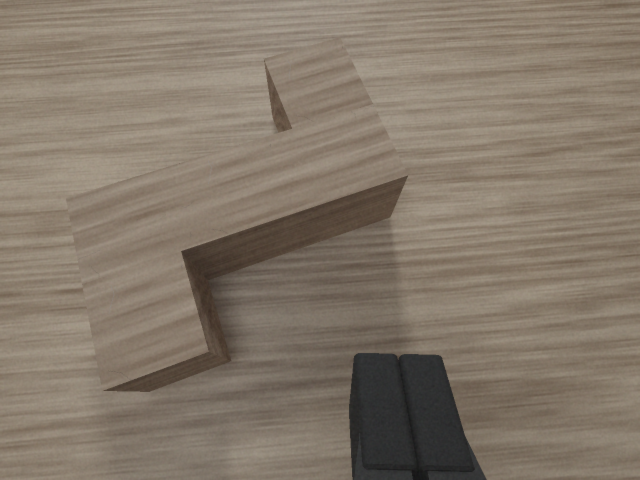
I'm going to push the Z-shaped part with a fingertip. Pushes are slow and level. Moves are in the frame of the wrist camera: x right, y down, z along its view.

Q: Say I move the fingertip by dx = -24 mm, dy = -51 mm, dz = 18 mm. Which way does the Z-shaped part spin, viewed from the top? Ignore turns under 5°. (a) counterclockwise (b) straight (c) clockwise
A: a

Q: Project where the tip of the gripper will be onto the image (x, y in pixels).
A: [293, 173]
